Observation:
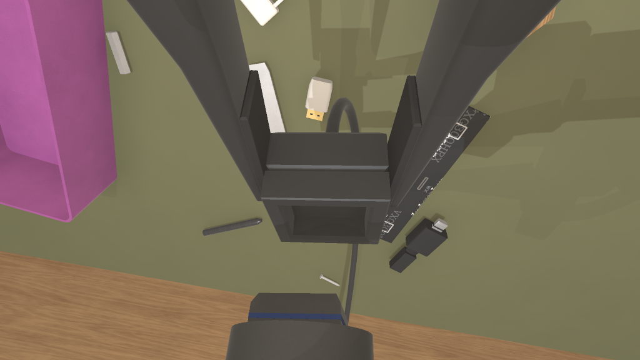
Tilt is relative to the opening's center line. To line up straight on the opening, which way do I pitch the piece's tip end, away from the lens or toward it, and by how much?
Toward the lens, 3°
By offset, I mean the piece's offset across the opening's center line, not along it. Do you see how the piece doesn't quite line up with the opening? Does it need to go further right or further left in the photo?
It needs to go further right.
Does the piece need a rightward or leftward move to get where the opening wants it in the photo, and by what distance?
Rightward, 5.5 mm
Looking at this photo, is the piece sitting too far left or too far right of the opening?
It's sitting too far left.
